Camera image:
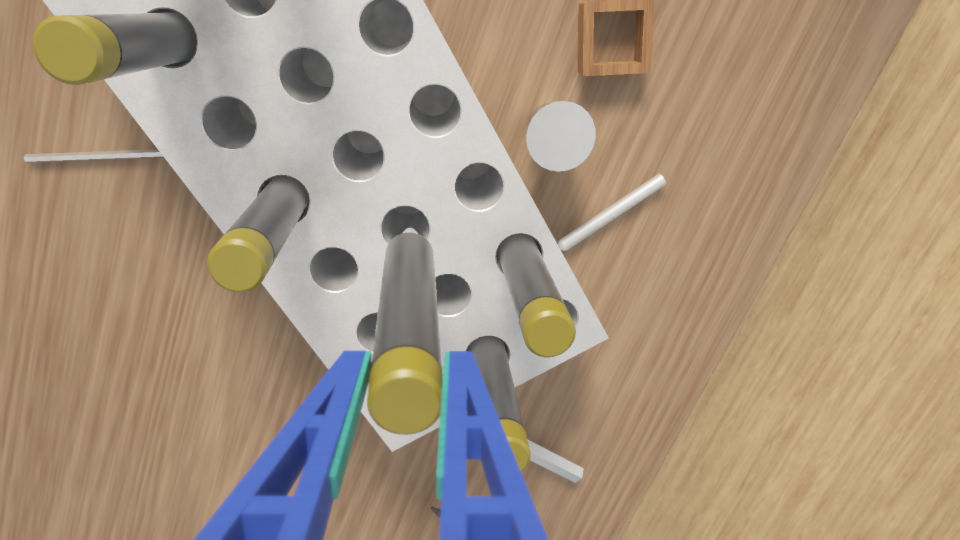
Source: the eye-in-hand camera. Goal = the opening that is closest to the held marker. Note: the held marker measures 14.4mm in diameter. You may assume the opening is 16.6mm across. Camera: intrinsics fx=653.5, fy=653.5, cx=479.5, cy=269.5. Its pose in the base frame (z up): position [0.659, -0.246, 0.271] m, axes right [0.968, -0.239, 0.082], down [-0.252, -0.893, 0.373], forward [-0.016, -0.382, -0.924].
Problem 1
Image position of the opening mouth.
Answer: (405, 229)

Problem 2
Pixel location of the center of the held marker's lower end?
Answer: (410, 227)

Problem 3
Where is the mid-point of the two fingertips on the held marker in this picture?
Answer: (408, 360)

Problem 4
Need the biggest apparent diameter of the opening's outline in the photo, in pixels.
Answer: 48 px

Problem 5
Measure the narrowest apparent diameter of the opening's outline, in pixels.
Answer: 45 px

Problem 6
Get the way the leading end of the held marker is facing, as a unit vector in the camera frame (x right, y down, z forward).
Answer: [-0.09, -0.37, 0.92]

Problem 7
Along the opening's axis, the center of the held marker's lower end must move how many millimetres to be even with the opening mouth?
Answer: 6.9 mm

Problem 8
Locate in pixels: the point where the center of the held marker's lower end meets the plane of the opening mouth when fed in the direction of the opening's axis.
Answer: (410, 221)

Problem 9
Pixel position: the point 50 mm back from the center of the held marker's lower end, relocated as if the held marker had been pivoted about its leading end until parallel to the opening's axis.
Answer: (407, 287)

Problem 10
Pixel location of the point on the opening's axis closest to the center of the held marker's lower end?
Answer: (404, 235)

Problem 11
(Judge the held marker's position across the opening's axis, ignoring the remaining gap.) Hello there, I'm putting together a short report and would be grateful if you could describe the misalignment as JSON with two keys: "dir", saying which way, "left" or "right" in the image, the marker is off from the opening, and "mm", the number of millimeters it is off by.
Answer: {"dir": "right", "mm": 1.6}

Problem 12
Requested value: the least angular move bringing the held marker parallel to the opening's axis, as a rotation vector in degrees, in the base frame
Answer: [0, 0, 0]

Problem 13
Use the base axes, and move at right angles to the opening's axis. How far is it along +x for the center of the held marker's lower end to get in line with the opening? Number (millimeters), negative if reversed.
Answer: -2.5

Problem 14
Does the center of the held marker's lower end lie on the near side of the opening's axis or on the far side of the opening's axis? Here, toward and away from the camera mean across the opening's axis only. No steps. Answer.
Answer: near side

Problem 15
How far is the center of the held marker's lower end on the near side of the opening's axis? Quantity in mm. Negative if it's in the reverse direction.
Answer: 2.9

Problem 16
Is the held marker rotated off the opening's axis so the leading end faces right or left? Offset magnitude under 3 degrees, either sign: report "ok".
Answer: ok

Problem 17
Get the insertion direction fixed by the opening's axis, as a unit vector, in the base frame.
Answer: [0.00, 0.00, -1.00]

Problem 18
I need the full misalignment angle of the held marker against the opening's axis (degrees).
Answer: 0 degrees
